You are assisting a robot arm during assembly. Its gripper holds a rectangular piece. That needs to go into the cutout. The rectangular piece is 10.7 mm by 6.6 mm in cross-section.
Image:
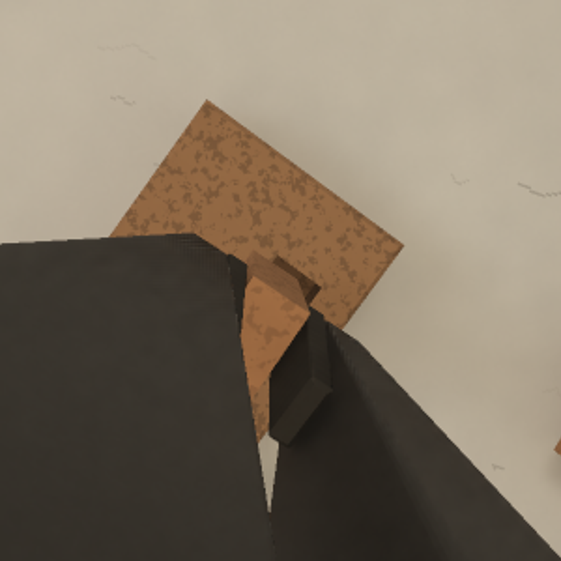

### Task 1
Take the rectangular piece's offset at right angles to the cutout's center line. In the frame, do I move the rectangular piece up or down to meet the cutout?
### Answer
down
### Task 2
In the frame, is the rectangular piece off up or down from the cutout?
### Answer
up
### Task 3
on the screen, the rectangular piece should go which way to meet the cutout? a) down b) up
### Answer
a
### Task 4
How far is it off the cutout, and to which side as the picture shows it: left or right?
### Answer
3 mm to the left
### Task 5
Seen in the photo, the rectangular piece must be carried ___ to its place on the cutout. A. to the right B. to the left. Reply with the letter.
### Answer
A
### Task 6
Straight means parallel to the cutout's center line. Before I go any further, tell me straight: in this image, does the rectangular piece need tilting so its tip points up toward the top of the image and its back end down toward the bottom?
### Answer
No
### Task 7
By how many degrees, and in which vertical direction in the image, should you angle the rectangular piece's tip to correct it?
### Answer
2.5° down
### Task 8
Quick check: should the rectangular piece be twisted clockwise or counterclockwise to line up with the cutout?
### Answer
clockwise
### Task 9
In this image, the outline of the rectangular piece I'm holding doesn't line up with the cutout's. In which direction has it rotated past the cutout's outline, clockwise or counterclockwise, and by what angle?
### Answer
Counterclockwise, 2.1°.
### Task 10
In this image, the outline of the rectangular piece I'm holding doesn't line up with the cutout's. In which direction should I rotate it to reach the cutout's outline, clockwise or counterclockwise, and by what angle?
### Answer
Clockwise, 2.1°.
